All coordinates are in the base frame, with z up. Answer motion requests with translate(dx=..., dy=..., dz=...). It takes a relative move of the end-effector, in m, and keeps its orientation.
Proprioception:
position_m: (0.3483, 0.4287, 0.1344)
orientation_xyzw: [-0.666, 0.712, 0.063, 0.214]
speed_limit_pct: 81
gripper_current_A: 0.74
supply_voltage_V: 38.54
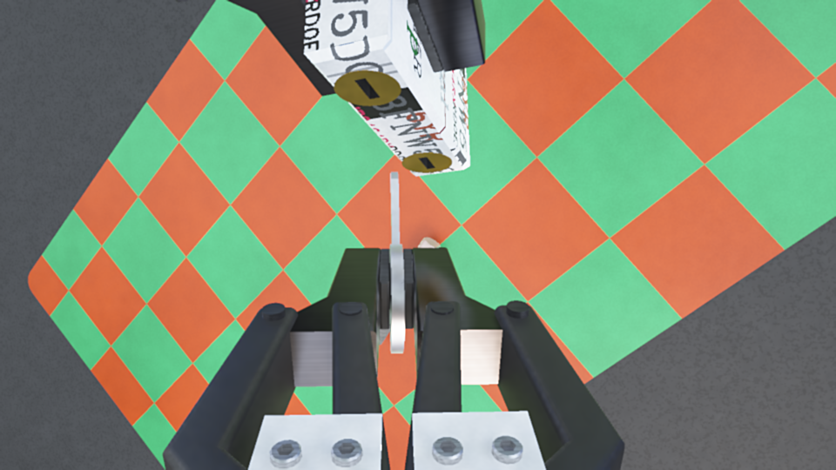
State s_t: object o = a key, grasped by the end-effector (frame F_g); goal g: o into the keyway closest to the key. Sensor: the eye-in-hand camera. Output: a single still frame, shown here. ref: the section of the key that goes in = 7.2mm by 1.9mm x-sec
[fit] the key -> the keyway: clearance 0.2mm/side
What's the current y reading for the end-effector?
0.4287 m
